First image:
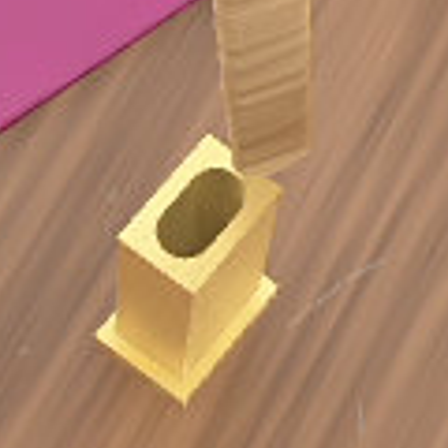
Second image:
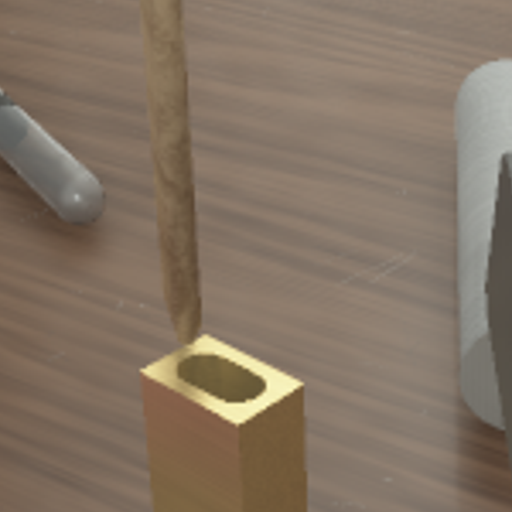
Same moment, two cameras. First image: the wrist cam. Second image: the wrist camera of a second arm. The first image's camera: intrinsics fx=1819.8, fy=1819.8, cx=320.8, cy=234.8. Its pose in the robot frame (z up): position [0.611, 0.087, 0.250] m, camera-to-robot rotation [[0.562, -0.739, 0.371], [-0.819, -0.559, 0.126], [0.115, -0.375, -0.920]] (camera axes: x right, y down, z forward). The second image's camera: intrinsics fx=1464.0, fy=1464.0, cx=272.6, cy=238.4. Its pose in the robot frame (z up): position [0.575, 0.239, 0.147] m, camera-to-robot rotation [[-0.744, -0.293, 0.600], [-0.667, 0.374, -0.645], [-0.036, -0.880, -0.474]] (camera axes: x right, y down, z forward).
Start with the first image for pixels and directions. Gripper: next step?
Tilt the held handle's upper end 6° right and 3° away from the camera, pivoting on its bottom. Turn it 31° counterclockwise, as seen from its upper end. Move the held handle 7.6 mm left and 7.5 mm toward the camera. Then slide it straight in.
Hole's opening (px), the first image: [200, 212]
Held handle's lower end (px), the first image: [272, 164]
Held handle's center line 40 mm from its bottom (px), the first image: [262, 17]
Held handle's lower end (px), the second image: [183, 331]
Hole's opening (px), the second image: [220, 377]
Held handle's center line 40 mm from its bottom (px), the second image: [165, 67]
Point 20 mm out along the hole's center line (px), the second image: [212, 241]
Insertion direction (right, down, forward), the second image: [0.04, 0.88, 0.47]
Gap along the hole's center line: 1.3 mm
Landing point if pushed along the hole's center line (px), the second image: [184, 339]
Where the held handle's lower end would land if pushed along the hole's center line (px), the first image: [271, 169]
